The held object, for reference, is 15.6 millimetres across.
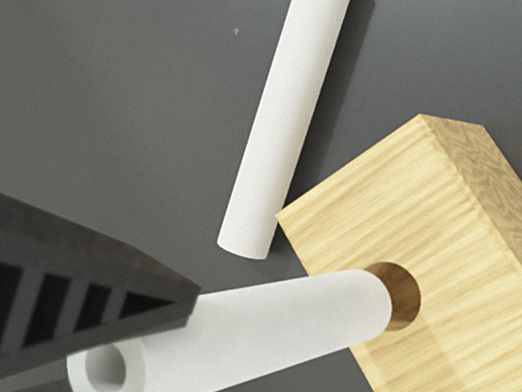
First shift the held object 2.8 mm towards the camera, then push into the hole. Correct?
Yes. It's already straight, so go ahead.
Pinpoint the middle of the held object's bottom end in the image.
[356, 304]
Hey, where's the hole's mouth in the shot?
[386, 296]
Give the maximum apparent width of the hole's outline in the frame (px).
72 px
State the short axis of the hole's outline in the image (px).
66 px
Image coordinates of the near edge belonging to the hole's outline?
[419, 288]
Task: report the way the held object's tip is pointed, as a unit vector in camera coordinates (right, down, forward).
[0.64, 0.00, 0.77]
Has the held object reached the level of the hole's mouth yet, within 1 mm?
No
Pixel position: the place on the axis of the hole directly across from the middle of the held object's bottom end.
[368, 301]
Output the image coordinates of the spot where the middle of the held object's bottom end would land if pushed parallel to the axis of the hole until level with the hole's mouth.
[375, 300]
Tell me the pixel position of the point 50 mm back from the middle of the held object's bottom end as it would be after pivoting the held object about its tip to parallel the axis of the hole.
[236, 335]
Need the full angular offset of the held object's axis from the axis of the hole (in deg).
0°
